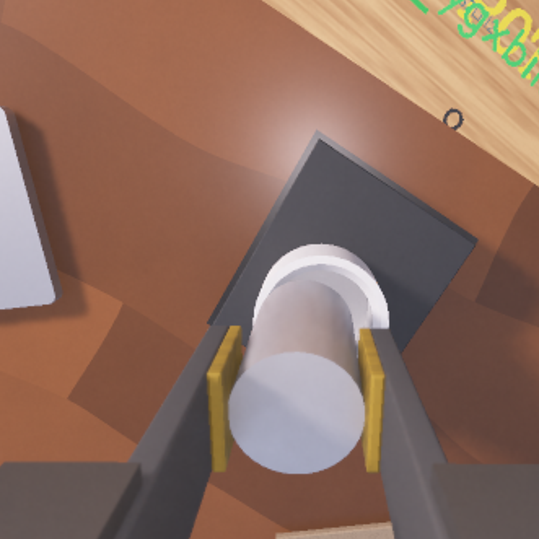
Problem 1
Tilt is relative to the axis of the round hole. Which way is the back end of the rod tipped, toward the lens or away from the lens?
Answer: Away from the lens

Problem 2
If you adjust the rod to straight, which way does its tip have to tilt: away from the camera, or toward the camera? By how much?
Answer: Away from the camera, 3 degrees

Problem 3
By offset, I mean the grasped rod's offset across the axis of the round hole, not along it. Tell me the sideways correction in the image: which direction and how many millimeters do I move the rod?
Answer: Right, 4 mm

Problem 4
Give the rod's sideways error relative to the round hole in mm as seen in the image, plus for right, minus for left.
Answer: -4 mm
